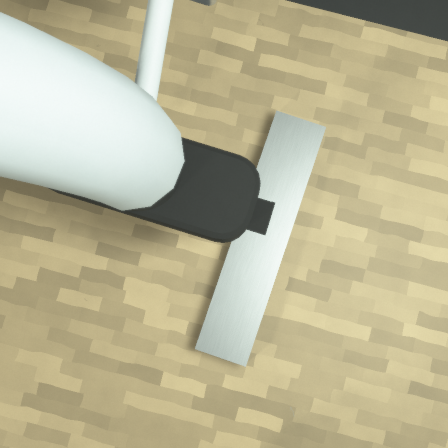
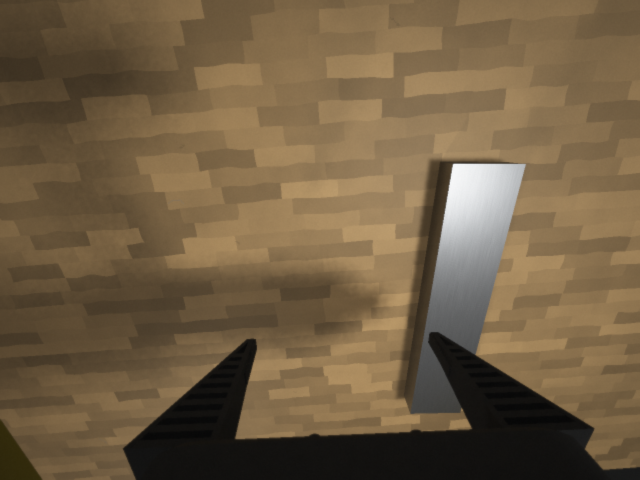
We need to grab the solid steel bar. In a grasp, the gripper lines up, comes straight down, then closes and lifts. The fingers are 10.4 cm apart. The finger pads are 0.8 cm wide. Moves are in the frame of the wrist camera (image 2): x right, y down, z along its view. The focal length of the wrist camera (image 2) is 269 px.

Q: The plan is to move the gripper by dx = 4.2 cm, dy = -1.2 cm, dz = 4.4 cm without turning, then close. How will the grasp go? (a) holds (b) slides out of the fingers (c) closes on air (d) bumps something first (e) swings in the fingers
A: d

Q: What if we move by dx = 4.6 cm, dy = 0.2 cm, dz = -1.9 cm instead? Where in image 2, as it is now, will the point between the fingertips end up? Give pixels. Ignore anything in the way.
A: (432, 357)

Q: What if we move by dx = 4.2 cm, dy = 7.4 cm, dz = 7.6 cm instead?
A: (383, 391)

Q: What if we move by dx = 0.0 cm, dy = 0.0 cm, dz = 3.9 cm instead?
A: (338, 320)

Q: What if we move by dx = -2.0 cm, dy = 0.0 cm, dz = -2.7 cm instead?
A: (307, 360)

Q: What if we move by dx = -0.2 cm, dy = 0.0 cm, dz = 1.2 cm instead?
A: (338, 333)

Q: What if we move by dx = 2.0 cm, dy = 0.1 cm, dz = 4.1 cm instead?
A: (364, 320)
